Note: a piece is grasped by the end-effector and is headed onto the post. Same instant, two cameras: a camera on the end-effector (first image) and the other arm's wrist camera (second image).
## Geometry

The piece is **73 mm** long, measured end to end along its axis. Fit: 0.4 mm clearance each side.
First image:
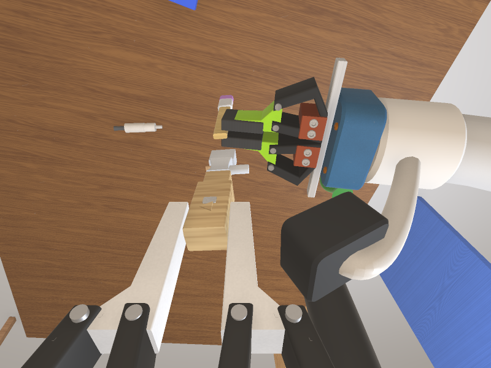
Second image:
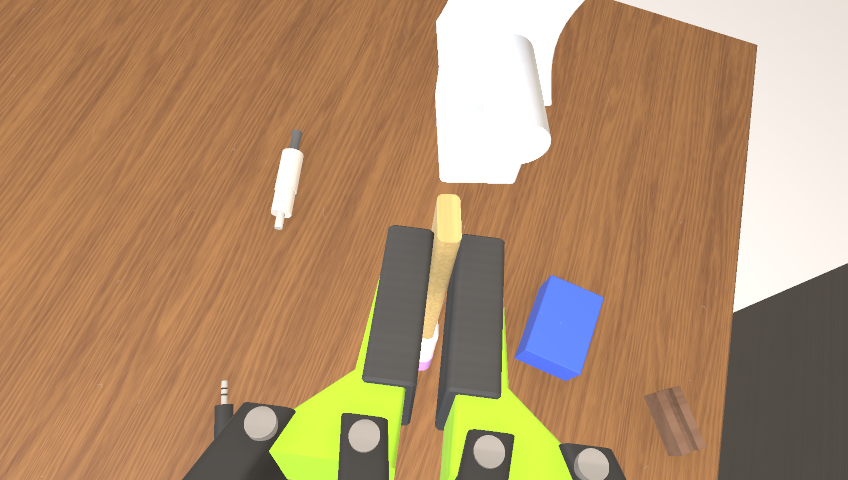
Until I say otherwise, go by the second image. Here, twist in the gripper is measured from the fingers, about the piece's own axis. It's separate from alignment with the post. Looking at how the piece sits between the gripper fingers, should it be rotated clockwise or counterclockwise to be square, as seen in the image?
Clockwise
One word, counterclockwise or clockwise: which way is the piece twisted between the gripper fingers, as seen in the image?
counterclockwise
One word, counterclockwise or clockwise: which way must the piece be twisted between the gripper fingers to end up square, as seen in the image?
clockwise
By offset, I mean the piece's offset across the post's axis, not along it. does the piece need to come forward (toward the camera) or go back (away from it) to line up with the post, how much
back, 4.8 mm
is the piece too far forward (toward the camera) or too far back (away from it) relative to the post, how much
too far forward, 4.8 mm
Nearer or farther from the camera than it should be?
nearer
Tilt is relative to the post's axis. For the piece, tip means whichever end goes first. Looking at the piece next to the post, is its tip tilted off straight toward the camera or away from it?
Its tip is tilted off toward the camera.
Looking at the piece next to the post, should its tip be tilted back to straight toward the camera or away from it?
Its tip should be tilted back away from the camera.
